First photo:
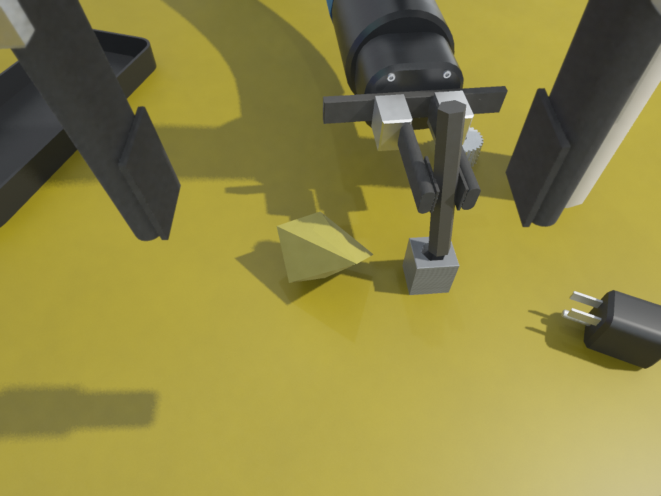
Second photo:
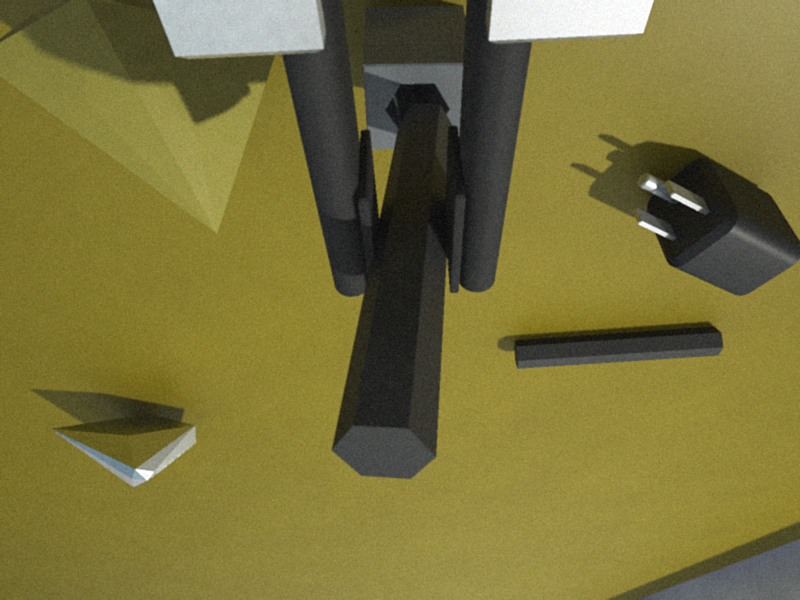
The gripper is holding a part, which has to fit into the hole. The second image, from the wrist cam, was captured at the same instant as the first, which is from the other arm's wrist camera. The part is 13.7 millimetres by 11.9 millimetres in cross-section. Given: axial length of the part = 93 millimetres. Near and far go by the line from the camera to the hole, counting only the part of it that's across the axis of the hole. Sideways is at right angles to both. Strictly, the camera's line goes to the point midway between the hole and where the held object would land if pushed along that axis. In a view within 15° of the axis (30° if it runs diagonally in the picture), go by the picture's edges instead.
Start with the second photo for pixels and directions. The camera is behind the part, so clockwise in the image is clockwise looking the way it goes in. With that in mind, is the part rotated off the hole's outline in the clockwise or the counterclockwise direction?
It's rotated off in the counterclockwise direction.

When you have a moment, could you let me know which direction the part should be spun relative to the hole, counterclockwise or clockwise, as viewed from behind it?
Clockwise

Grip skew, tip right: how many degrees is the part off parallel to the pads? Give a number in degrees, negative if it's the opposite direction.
6

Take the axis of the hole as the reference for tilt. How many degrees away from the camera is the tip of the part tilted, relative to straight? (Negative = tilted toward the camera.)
9°

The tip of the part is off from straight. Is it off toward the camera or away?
away

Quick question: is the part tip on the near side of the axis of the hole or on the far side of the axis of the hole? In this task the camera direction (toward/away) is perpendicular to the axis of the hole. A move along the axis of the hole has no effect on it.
far side

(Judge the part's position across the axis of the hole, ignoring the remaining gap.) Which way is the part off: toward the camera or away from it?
Away from the camera, 2.1 mm.

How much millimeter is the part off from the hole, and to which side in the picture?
1.9 mm to the right

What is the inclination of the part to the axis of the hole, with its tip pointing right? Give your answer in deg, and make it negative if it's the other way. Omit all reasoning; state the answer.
5

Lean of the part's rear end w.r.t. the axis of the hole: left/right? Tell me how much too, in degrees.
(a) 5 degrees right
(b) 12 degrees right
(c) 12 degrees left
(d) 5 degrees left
d
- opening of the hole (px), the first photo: [433, 251]
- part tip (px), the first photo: [439, 248]
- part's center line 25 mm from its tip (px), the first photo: [442, 217]
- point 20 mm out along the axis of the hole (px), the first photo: [440, 229]
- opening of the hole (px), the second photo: [417, 109]
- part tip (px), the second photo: [425, 126]
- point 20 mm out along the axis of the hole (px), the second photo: [420, 159]
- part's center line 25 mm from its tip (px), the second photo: [419, 179]
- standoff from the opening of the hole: 4.5 mm
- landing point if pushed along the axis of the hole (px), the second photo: [425, 116]
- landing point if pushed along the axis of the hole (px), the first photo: [437, 253]

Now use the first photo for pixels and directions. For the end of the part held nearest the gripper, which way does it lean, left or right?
left
